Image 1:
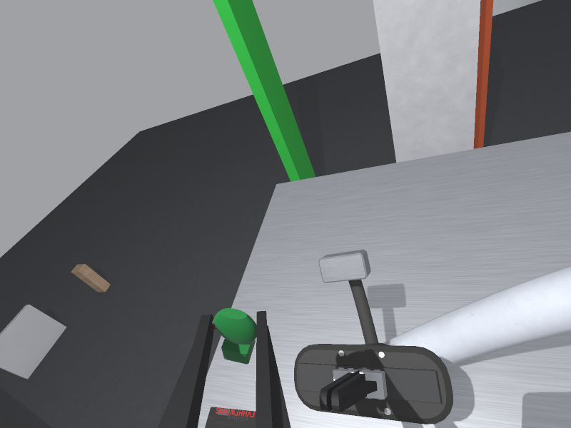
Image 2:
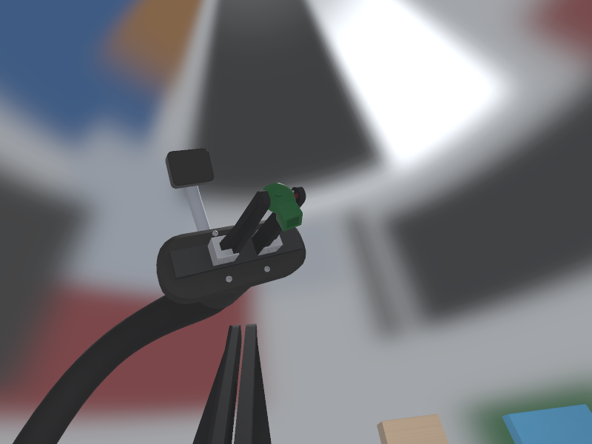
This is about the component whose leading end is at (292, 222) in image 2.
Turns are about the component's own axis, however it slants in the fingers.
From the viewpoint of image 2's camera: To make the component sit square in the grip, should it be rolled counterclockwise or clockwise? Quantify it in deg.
Clockwise, 17°
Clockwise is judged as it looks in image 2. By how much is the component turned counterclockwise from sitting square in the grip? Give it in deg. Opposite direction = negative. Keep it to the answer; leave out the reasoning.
17
